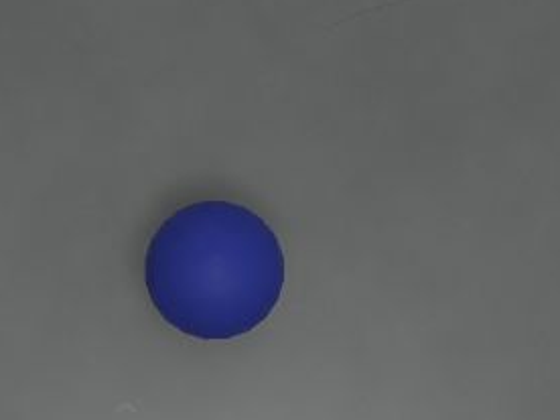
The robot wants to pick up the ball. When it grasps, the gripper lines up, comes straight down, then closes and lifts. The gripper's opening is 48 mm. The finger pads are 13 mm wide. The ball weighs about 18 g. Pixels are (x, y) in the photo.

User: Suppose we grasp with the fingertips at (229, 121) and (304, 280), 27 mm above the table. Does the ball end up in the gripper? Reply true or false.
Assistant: false
